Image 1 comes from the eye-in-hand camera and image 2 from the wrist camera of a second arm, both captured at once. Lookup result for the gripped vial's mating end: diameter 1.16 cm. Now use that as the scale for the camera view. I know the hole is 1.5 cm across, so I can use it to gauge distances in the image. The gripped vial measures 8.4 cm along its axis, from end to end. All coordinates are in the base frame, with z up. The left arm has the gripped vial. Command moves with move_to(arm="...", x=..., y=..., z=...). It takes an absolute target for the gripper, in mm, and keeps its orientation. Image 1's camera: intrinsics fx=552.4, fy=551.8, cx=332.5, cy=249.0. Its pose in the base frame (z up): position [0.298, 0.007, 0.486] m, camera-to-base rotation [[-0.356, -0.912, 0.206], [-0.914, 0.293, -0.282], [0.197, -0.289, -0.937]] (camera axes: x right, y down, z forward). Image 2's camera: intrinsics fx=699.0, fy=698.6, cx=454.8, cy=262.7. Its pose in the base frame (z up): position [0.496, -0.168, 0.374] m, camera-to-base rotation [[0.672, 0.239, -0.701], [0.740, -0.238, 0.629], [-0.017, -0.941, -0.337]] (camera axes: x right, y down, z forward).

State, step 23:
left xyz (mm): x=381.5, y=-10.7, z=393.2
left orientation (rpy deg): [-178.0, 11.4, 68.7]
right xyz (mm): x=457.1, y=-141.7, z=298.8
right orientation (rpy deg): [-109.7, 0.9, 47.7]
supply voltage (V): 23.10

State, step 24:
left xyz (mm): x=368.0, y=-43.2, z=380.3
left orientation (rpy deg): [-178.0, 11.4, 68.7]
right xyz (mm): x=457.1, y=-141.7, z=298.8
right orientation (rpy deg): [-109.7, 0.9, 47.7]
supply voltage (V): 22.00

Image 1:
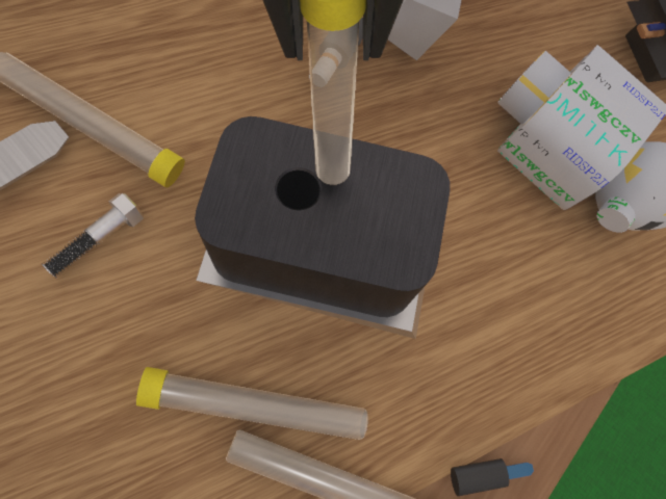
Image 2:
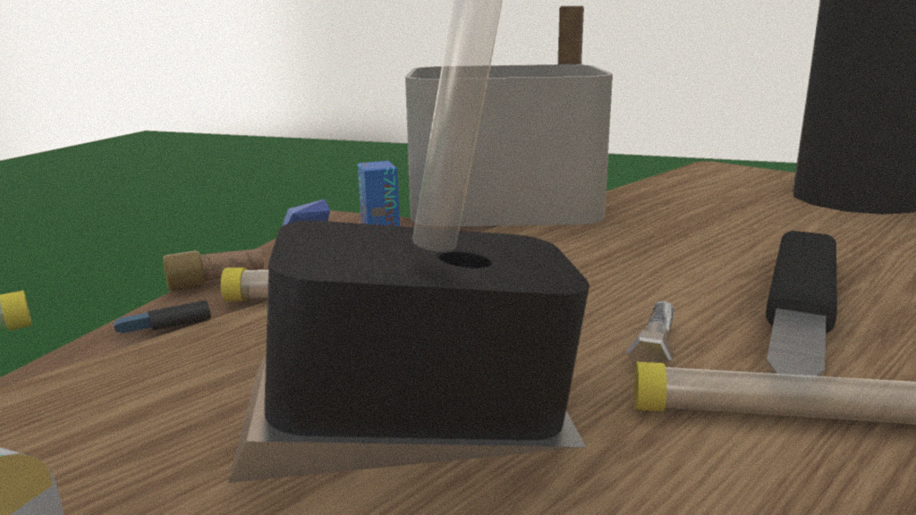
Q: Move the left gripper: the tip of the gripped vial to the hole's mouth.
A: move_to(arm="left", x=367.4, y=-31.3, z=373.7)

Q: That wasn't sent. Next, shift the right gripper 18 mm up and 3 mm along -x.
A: move_to(arm="right", x=454.1, y=-141.7, z=316.8)
